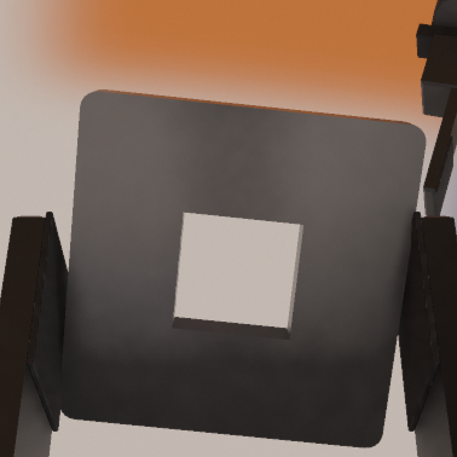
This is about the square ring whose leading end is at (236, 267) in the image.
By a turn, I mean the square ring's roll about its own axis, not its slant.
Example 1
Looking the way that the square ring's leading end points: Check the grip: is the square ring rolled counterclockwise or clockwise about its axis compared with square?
clockwise

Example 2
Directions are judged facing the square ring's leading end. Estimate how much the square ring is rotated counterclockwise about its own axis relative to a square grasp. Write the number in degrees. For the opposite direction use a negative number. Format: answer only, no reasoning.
6

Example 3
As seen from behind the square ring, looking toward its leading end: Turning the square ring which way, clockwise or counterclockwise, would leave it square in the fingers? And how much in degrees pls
counterclockwise, 6°

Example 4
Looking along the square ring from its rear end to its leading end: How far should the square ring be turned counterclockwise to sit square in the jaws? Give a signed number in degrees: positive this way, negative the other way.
6
